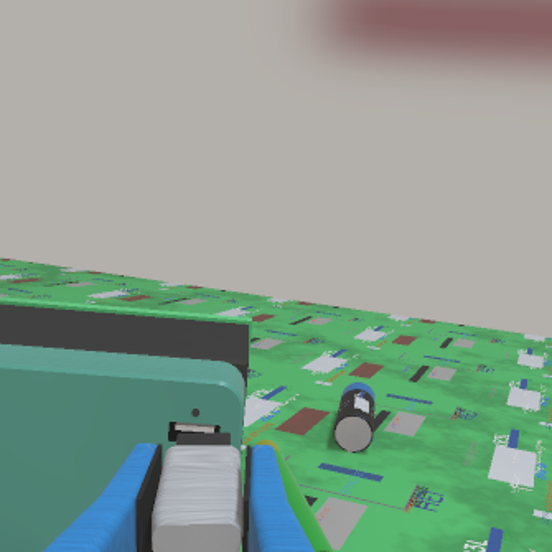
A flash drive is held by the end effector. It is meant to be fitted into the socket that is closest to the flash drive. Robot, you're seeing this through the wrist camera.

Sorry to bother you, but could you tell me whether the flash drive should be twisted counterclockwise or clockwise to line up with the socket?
Clockwise

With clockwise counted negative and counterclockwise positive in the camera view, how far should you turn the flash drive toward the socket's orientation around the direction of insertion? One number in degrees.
-3.7°

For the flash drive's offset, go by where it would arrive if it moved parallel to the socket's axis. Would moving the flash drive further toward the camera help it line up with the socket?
No

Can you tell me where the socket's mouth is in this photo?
(194, 433)

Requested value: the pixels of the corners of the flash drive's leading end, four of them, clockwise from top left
(177, 432), (230, 432), (230, 451), (177, 451)

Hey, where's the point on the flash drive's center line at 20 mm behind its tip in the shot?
(201, 474)

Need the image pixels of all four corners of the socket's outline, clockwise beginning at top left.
(169, 421), (220, 425), (219, 445), (167, 441)

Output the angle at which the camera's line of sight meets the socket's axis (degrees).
19.5

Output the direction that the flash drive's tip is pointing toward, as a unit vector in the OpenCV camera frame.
[-0.09, -0.17, 0.98]

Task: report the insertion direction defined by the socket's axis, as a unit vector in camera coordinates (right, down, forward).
[-0.05, -0.18, 0.98]

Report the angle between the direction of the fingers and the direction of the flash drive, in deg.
3.3

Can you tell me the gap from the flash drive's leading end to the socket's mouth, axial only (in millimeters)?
12

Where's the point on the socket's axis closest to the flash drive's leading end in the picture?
(190, 450)
